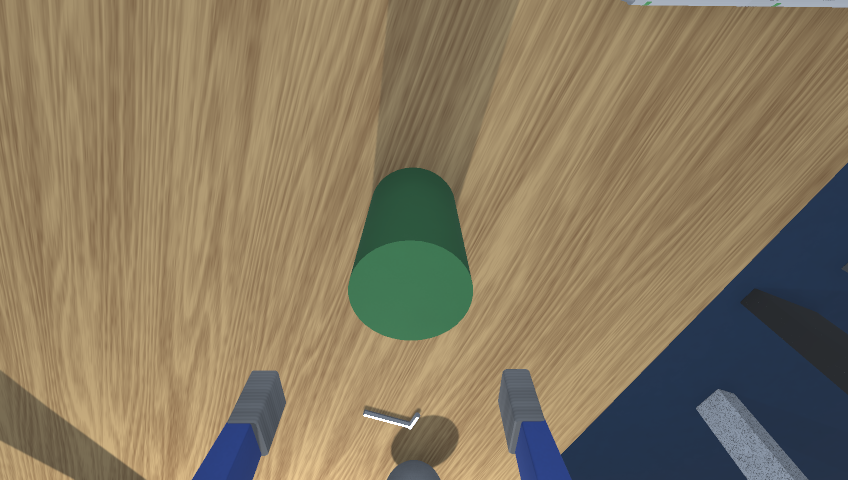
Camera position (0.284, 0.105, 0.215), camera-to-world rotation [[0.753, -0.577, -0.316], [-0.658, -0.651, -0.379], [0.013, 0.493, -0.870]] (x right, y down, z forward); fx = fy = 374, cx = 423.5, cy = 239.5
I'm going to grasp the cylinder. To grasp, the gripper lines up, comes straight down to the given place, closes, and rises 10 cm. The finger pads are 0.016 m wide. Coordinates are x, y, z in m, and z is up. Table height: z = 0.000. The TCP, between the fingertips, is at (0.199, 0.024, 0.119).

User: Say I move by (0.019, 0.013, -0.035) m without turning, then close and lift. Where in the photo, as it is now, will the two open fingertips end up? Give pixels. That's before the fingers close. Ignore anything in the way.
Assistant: (312, 284) and (502, 284)

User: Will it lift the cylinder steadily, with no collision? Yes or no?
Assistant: Yes

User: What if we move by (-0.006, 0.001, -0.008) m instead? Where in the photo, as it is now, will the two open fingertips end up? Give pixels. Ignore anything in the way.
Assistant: (277, 375) and (482, 373)

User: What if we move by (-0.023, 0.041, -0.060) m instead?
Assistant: (225, 264) and (391, 263)

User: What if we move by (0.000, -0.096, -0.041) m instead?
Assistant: (441, 412) and (584, 411)

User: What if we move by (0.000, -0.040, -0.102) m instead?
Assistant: (380, 287) and (505, 287)

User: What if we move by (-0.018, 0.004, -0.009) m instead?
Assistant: (255, 383) and (455, 382)

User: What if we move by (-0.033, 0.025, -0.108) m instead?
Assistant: (272, 248) and (402, 247)

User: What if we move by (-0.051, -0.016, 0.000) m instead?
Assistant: (237, 458) and (425, 456)
